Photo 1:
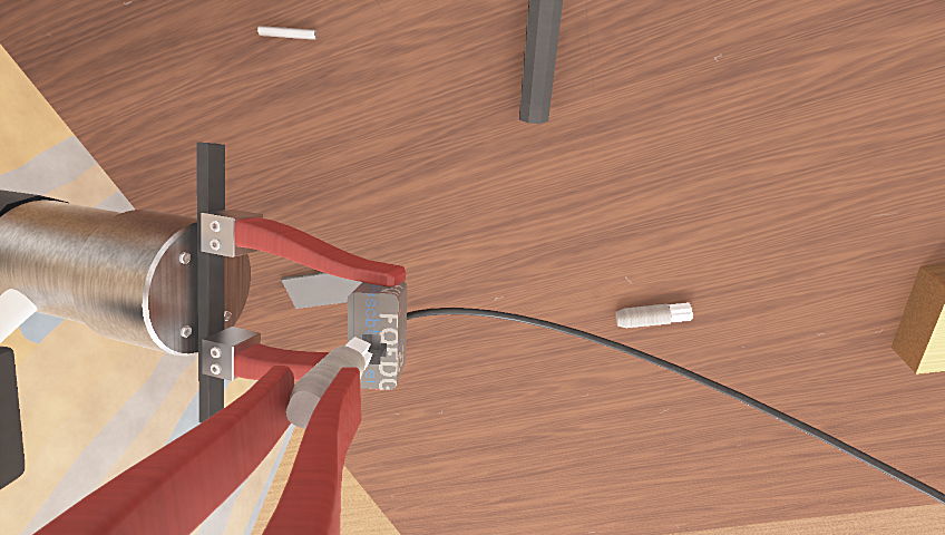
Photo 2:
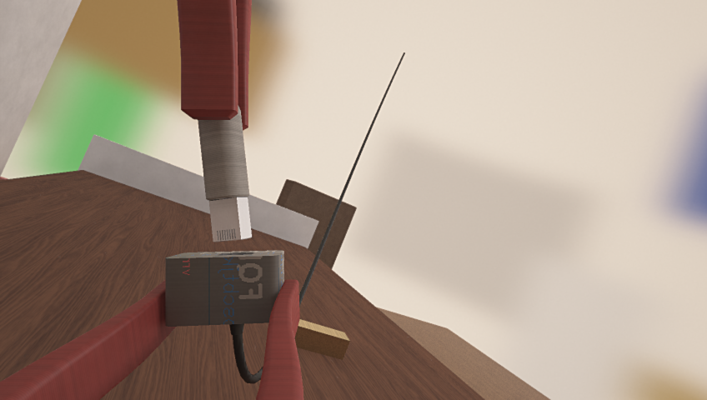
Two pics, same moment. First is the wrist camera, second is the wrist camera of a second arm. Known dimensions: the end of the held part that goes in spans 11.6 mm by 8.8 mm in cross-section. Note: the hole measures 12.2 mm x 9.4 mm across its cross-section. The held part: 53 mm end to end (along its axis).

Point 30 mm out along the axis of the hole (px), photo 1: (351, 383)
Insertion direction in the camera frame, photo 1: [0.02, -0.20, 0.98]
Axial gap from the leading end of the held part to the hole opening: 5 mm
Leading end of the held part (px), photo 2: (232, 239)
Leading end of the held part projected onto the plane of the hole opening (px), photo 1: (360, 348)
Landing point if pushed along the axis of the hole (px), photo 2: (232, 255)
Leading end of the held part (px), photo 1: (356, 353)
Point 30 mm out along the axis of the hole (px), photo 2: (236, 173)
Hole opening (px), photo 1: (371, 349)
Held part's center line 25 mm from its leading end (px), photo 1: (336, 375)
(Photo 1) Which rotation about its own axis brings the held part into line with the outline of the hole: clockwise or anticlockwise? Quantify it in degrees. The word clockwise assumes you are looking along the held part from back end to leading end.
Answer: 21.5 degrees anticlockwise
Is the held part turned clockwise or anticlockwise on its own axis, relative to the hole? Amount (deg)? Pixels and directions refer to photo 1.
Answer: 21.5 degrees clockwise
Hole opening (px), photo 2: (236, 253)
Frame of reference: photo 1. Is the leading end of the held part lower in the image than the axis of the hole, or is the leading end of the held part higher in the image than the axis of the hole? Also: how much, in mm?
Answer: 0 mm
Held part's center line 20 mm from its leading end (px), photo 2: (226, 184)
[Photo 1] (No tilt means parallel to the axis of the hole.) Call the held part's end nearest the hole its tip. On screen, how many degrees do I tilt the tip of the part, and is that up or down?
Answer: 5.5°, up
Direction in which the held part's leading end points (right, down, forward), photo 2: [0.11, 0.99, -0.02]
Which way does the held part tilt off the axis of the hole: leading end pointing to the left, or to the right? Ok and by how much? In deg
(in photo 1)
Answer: 0.4 degrees right
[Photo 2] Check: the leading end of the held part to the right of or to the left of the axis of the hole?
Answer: Left
